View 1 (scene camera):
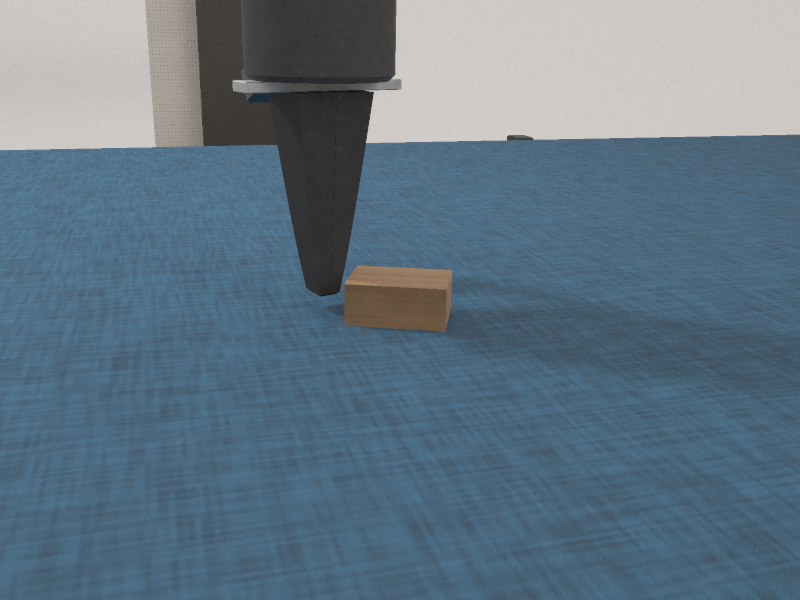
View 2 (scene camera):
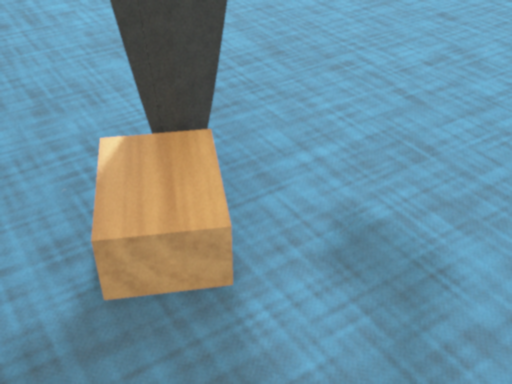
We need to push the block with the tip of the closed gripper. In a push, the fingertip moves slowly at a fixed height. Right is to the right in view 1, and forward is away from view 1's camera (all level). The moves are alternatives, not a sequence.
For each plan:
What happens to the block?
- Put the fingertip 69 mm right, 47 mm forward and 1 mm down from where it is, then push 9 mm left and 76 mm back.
It slides, and turns clockwise by about 60° (seen from above).
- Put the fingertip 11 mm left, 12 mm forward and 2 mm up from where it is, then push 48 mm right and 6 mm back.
It slides, and turns clockwise by about 30° (seen from above).
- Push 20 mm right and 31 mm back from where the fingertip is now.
It slides, and turns counterclockwise by about 30° (seen from above).
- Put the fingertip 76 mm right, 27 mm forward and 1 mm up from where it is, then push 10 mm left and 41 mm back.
It slides, and turns clockwise by about 35° (seen from above).
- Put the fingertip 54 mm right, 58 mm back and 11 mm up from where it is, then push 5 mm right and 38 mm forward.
It slides, and turns counterclockwise by about 35° (seen from above).
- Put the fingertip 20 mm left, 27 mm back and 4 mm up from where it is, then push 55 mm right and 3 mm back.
It slides, and turns counterclockwise by about 30° (seen from above).
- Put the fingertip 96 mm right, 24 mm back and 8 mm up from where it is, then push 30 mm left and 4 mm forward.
It slides along with almost no turn.
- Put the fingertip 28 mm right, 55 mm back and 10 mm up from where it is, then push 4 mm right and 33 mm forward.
It slides, and turns clockwise by about 30° (seen from above).
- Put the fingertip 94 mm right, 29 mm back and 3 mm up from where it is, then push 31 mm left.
It slides, and turns clockwise by about 15° (seen from above).
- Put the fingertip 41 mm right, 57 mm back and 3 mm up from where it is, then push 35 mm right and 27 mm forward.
It slides, and turns counterclockwise by about 30° (seen from above).
